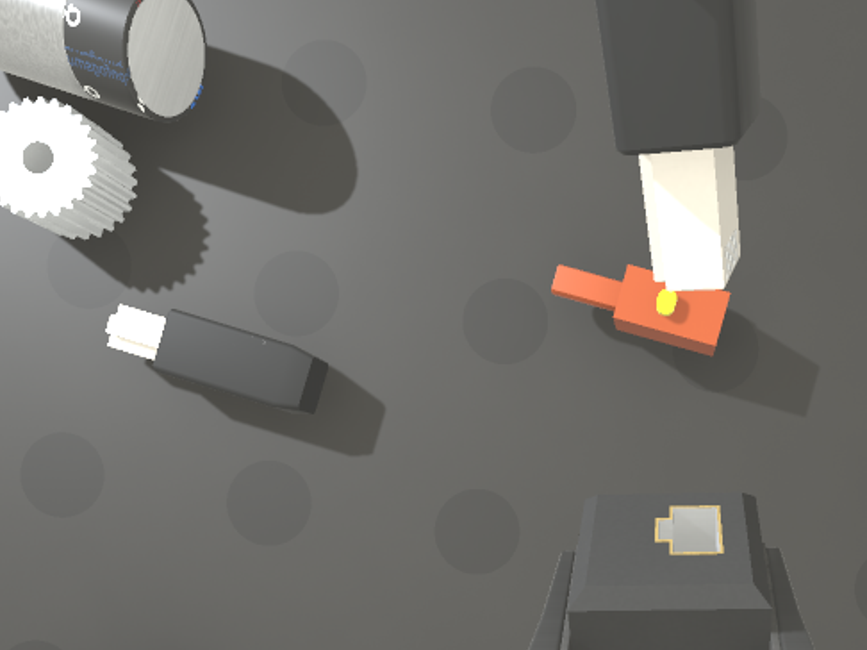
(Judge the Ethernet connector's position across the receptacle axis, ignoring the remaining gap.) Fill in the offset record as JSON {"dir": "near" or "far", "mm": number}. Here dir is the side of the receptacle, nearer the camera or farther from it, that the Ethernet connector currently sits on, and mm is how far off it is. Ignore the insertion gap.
{"dir": "near", "mm": 7.7}

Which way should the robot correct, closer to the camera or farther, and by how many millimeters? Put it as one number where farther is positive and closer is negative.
+7.7 mm

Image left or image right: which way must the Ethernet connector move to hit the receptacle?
Image left

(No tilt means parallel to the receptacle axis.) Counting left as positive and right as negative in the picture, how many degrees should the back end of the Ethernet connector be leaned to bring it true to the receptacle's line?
-5°

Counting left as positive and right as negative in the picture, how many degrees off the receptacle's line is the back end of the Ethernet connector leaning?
5°

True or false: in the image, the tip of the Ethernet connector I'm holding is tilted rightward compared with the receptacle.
True
